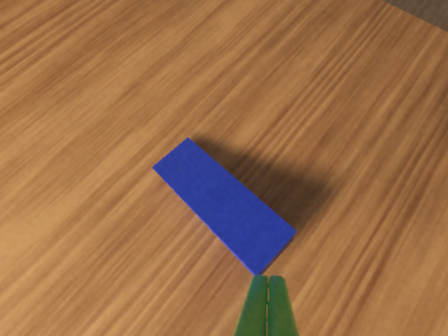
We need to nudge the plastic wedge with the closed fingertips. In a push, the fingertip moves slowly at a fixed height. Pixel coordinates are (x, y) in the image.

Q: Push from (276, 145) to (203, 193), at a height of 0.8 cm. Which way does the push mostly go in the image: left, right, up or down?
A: left

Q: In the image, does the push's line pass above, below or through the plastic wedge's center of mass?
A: Above it

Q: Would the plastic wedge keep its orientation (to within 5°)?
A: No
